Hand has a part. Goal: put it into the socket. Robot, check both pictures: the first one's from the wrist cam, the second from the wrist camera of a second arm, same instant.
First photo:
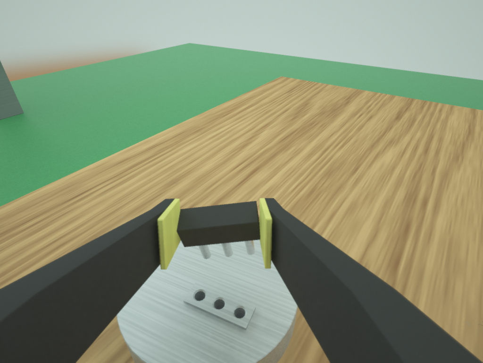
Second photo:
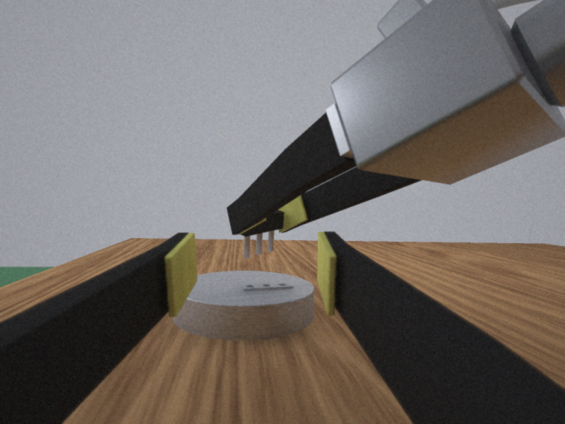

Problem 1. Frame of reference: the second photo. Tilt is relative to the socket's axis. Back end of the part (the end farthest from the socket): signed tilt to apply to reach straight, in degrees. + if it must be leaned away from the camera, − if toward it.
12°

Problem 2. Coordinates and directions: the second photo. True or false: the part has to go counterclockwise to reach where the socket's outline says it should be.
False.

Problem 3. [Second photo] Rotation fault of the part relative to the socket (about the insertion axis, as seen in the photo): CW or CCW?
CCW

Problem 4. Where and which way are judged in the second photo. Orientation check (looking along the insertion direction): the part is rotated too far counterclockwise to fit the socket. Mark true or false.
True

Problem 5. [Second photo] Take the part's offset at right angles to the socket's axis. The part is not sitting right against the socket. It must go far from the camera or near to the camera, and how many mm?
Near to the camera, by 16 mm.

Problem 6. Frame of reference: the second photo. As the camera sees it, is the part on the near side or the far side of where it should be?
the far side

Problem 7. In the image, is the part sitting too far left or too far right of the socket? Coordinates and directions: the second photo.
Left
